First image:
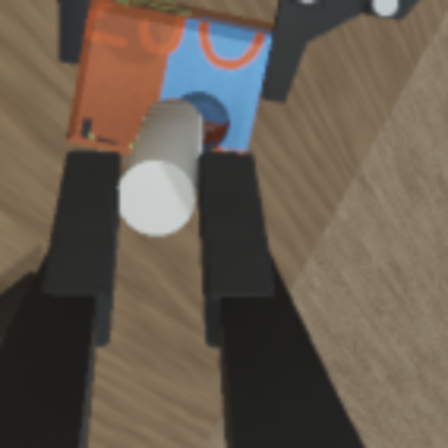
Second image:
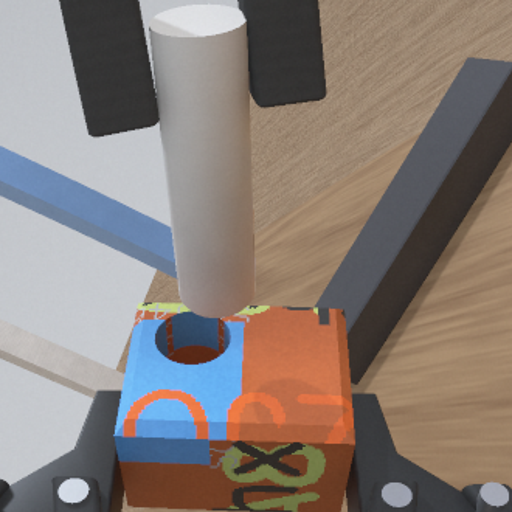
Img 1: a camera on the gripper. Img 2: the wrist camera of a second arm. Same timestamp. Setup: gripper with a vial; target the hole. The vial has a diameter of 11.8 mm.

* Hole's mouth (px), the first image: (198, 122)
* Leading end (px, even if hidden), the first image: (172, 127)
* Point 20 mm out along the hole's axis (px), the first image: (189, 146)
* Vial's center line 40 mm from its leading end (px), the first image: (158, 189)
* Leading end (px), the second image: (217, 295)
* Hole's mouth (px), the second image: (192, 336)
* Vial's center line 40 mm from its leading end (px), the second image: (199, 53)
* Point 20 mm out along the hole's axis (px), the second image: (188, 240)
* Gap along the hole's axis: 9.6 mm
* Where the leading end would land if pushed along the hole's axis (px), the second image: (218, 339)
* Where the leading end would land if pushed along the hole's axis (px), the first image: (177, 116)
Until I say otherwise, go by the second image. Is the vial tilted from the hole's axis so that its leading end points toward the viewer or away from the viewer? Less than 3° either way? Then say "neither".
neither
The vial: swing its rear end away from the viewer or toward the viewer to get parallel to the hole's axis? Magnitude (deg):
Toward, 1°
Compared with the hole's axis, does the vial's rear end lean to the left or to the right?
Left
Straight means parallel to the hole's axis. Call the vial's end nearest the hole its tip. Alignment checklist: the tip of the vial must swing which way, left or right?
left
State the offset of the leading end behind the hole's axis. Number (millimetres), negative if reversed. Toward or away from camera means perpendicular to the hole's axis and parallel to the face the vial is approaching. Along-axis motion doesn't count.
-0.7
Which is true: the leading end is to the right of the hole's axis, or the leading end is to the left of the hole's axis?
Right
